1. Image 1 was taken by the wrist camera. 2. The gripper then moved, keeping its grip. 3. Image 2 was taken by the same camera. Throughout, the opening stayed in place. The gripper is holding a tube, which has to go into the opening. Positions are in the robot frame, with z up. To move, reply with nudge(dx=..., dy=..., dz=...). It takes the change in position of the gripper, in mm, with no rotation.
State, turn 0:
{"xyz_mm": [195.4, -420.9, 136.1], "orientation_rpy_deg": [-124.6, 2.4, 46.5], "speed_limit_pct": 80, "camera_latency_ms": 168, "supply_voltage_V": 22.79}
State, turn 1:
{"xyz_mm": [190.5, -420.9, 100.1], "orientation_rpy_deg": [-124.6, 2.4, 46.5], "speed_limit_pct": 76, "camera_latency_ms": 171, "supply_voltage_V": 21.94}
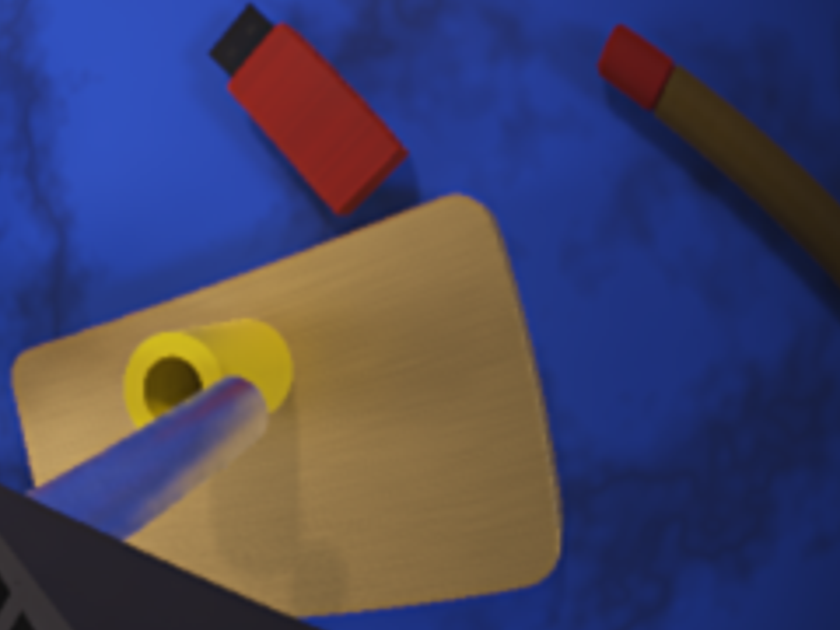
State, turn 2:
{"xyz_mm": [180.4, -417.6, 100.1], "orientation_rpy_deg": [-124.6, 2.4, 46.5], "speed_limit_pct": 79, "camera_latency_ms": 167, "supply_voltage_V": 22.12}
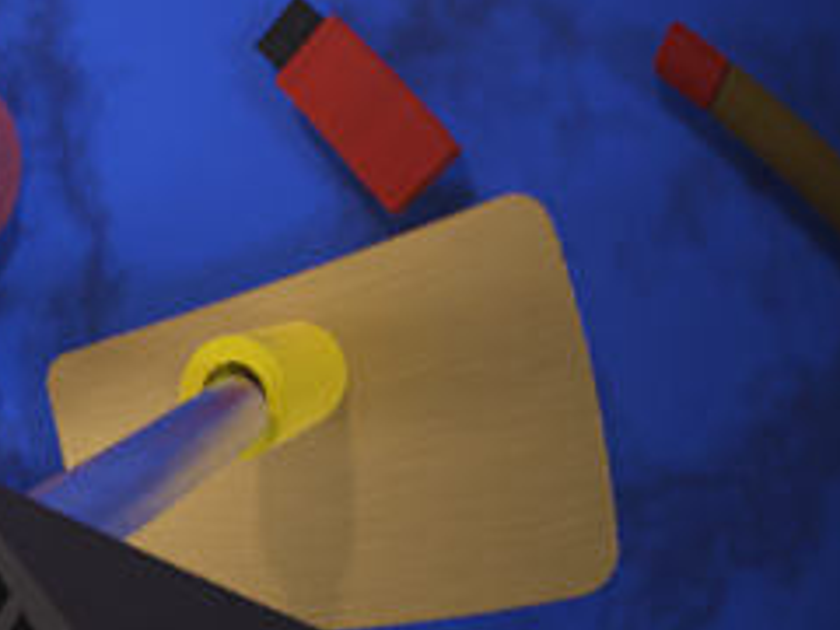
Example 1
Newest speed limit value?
79%

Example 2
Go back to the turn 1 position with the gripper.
nudge(dx=10.1, dy=-3.3, dz=0.0)

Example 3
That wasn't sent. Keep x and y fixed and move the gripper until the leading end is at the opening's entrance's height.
nudge(dx=0.0, dy=0.0, dz=-3.2)
